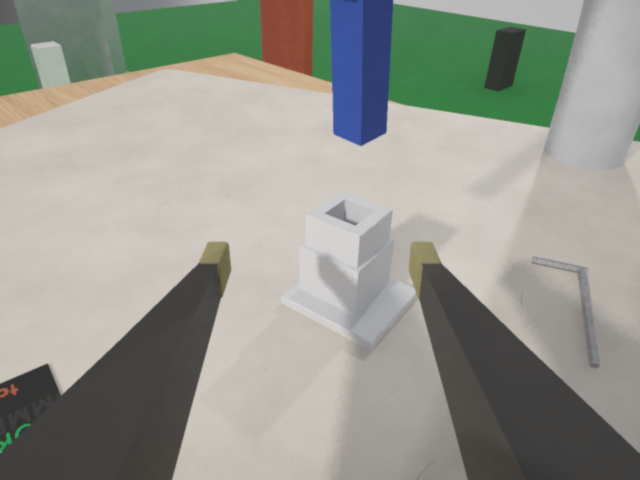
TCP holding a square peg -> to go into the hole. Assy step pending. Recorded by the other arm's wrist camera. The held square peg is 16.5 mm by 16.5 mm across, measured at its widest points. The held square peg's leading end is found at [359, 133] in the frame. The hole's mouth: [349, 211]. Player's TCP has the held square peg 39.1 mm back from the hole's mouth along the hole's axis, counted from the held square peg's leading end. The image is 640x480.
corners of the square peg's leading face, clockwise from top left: [333, 134], [358, 122], [386, 133], [360, 146]
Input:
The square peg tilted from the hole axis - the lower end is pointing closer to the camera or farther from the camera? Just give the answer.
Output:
farther
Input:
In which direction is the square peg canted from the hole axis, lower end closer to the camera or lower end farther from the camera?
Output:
farther
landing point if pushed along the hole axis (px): [354, 210]
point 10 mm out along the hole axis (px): [351, 193]
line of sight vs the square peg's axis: 64°
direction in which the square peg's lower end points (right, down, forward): [0.04, 0.78, 0.63]
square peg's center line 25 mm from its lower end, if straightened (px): [364, 75]
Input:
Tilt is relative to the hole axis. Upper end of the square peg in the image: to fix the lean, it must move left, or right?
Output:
right
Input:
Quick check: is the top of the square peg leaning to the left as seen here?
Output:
Yes.
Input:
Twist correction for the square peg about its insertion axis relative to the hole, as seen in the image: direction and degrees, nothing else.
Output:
counterclockwise 10°
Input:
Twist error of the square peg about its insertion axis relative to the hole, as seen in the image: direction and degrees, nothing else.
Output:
clockwise 10°
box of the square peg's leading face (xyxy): [333, 122, 386, 146]
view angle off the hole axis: 59°
